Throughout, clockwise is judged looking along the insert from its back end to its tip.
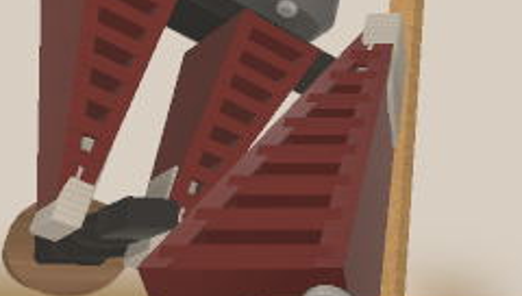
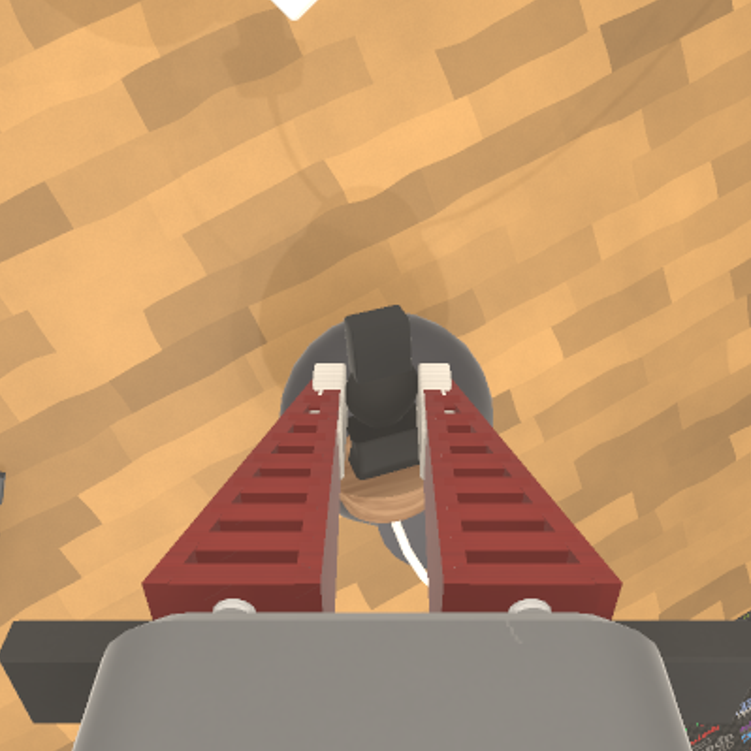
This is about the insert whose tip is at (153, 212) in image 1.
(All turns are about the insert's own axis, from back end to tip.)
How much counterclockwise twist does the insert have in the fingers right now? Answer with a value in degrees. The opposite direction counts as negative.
-19

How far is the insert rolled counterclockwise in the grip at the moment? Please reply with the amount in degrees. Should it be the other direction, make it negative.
-19

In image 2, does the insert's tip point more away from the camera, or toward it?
Toward
